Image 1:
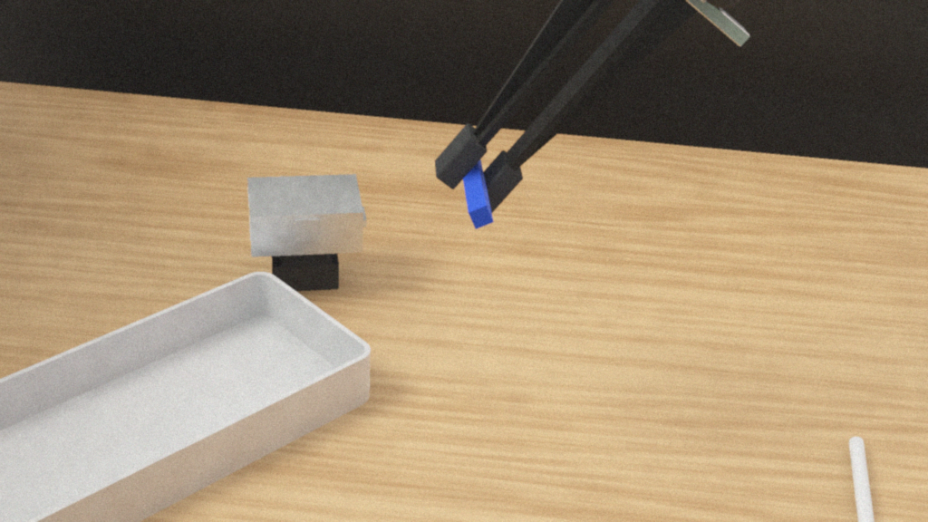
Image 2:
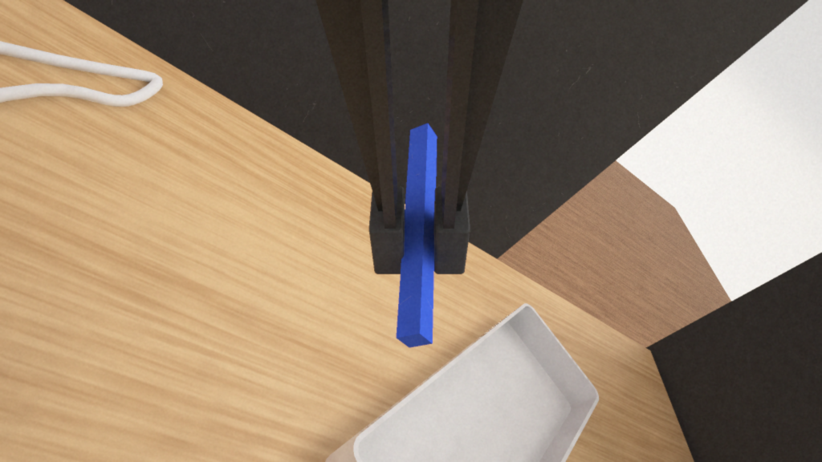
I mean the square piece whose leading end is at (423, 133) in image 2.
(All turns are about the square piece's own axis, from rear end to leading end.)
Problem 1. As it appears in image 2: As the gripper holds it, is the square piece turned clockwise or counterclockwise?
Counterclockwise
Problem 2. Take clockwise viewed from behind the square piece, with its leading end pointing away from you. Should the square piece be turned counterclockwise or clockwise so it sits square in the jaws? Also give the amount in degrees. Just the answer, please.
28 degrees clockwise
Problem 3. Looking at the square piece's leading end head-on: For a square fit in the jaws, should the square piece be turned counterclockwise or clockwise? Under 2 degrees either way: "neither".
Counterclockwise
